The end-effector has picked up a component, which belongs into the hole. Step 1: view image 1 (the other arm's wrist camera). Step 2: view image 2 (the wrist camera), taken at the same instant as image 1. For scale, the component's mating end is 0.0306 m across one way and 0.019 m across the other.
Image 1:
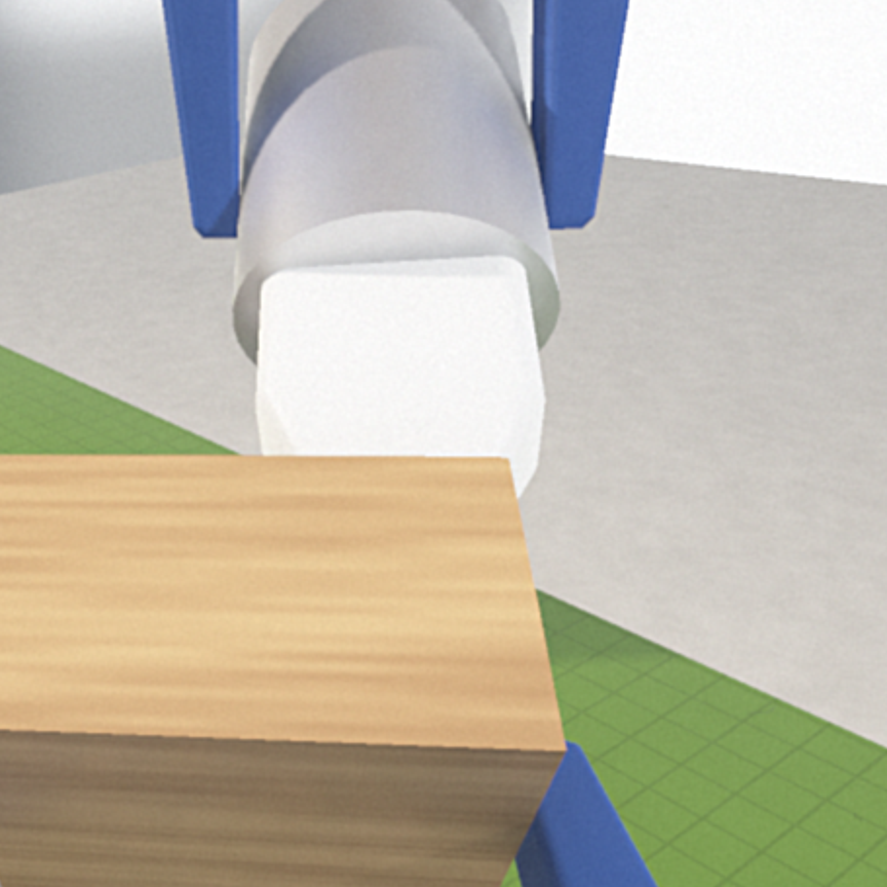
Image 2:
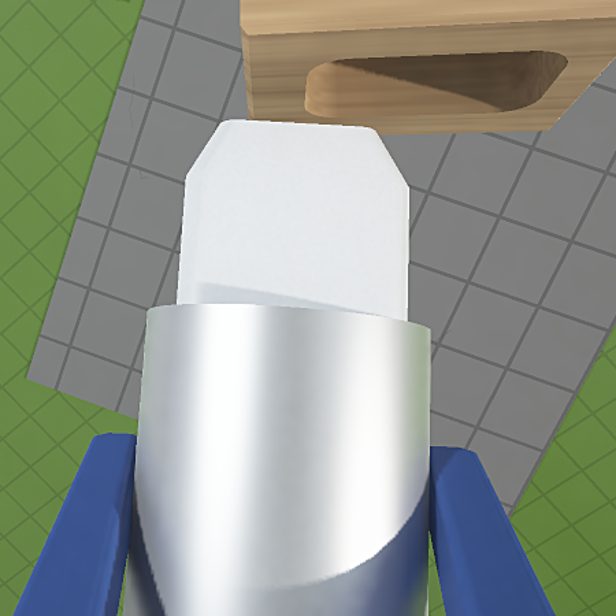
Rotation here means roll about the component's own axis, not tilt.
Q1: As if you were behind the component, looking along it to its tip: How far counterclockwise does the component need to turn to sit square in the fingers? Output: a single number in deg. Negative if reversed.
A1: 6
